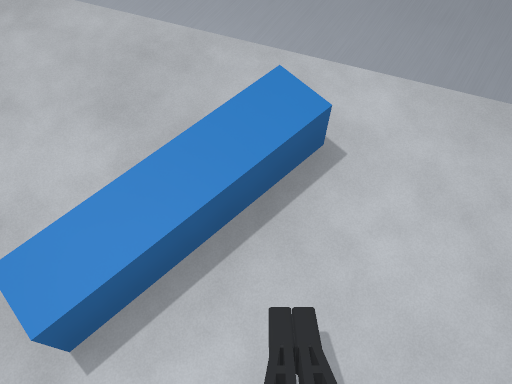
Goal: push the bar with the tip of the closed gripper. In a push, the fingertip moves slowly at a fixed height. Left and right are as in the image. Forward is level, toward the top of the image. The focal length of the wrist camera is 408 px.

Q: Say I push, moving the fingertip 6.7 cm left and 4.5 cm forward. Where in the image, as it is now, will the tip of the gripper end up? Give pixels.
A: [124, 211]

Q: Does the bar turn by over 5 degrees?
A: Yes.
